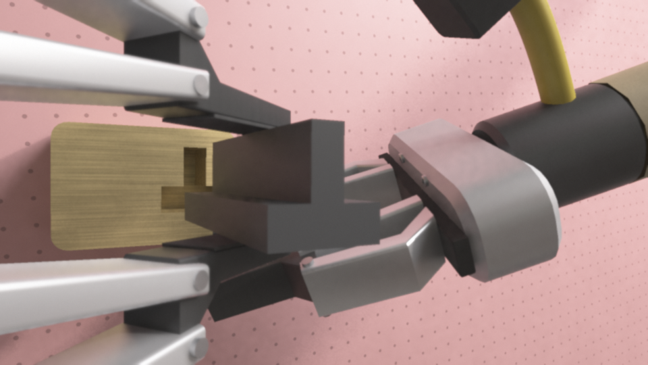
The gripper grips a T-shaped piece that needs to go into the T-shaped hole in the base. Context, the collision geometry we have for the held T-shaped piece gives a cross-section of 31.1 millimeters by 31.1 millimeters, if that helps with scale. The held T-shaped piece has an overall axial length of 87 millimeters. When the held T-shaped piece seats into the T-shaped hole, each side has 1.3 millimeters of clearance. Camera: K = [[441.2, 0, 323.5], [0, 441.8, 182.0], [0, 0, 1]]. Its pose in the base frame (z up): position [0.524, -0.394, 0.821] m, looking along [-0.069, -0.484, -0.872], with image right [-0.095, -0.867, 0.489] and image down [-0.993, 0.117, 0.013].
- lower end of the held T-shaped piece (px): (223, 180)
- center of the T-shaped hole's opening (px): (195, 179)
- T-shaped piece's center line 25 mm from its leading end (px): (243, 181)
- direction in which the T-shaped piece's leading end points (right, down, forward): [-0.49, -0.01, 0.87]
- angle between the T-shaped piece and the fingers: 54.8°

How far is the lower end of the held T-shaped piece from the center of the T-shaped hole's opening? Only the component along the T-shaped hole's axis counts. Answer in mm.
Hard to tell when looking along the axis: about 51 to 76 mm. A side view would settle it.
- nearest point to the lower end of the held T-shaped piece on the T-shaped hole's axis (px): (225, 180)
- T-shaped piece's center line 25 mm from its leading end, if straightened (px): (243, 181)
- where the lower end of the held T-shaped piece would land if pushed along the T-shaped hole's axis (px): (193, 179)

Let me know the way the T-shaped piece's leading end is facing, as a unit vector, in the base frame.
[0.00, 0.00, -1.00]

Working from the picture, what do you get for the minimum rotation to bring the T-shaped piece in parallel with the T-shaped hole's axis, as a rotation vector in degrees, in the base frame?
[0, 0, 0]
